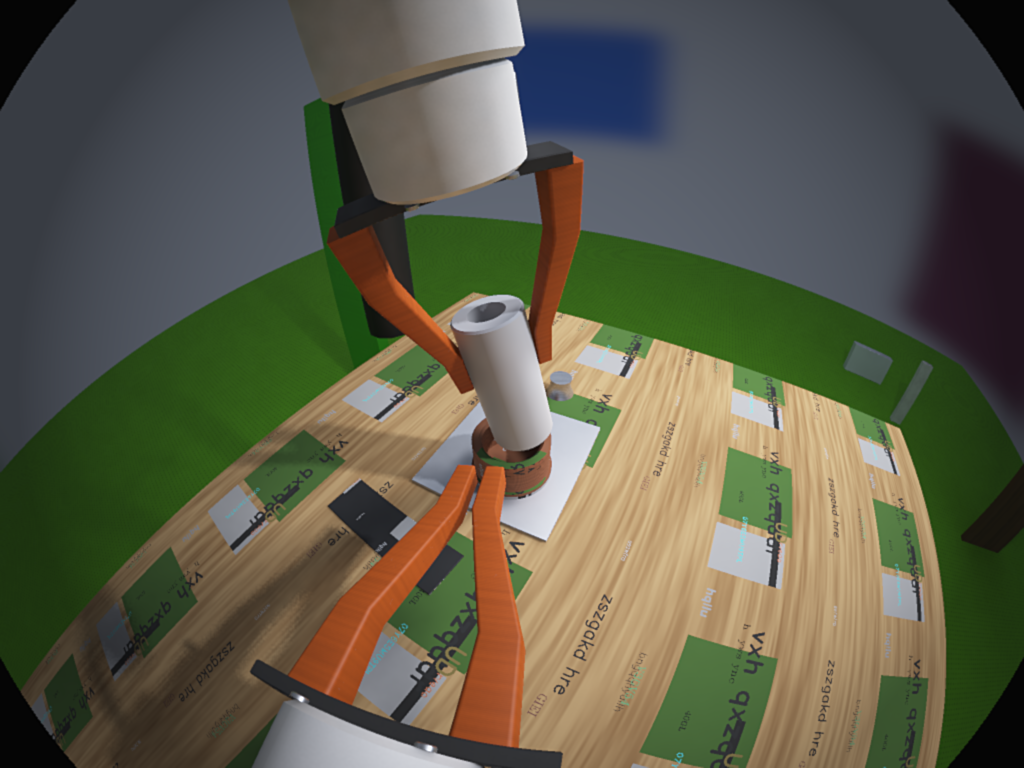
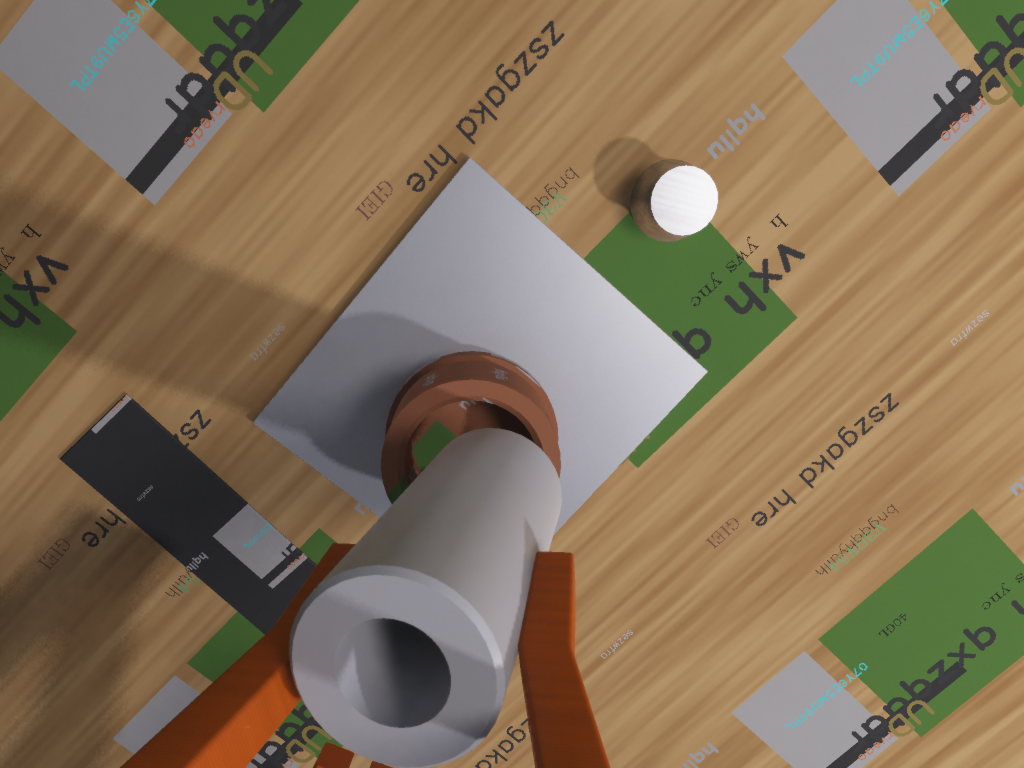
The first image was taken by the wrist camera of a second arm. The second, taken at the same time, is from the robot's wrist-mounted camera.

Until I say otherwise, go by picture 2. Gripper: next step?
Swing the held pipe's back end 13° right and 2° away from the camera, pivoting on its leading end. Shift the held pipe 7 mm left and 4 mm toward the camera. Then slide it straight in.
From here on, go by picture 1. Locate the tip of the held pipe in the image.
[522, 427]
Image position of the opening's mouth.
[511, 437]
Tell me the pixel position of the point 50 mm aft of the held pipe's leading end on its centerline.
[503, 368]
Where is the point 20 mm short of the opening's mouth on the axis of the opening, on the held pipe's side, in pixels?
[511, 416]
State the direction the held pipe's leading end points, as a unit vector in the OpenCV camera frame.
[0.23, 0.76, 0.61]
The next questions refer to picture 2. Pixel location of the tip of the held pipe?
[494, 493]
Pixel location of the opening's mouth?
[471, 466]
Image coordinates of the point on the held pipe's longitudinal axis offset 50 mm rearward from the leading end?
[448, 573]
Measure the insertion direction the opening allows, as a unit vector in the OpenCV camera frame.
[-0.04, -0.25, 0.97]
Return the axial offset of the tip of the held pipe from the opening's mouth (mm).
12 mm
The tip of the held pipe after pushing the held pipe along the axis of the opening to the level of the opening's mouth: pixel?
[493, 478]
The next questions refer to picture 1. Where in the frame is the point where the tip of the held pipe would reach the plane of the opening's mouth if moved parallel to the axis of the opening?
[522, 439]
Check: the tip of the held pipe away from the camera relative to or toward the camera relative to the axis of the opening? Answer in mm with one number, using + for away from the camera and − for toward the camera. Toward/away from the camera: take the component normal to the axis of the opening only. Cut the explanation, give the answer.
-2
